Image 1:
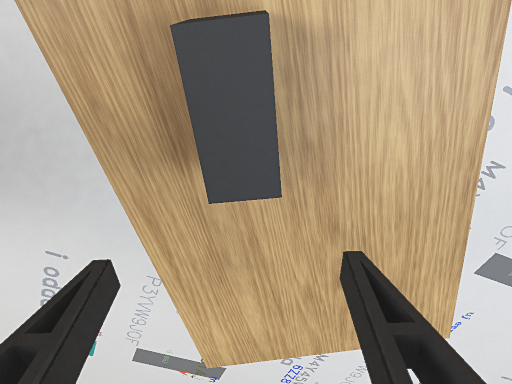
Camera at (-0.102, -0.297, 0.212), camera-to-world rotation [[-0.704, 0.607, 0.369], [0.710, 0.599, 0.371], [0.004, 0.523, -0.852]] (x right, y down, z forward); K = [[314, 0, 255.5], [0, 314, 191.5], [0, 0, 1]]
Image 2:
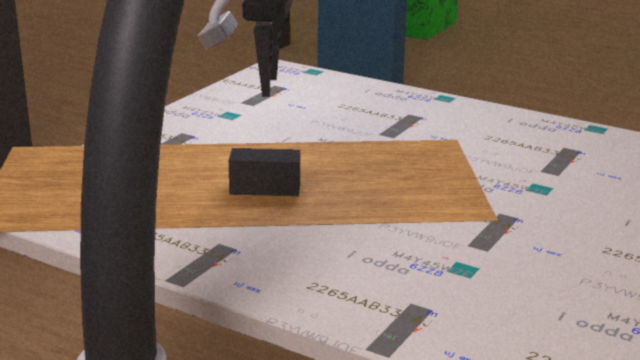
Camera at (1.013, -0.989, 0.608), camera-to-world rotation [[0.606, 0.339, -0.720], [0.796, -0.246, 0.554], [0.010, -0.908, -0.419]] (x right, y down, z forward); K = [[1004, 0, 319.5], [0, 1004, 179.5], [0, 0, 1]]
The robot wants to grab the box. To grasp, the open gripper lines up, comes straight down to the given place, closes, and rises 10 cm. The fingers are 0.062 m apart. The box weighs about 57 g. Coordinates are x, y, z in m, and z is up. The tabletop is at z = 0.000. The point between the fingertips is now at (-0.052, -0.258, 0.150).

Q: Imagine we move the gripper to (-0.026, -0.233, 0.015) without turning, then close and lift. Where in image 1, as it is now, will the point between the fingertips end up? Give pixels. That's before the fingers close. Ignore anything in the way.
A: (243, 165)

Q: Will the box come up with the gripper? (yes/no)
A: yes

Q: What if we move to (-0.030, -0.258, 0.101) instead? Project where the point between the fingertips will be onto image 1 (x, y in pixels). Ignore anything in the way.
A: (203, 211)

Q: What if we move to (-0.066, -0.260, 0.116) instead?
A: (259, 174)

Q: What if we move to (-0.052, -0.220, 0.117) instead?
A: (302, 256)
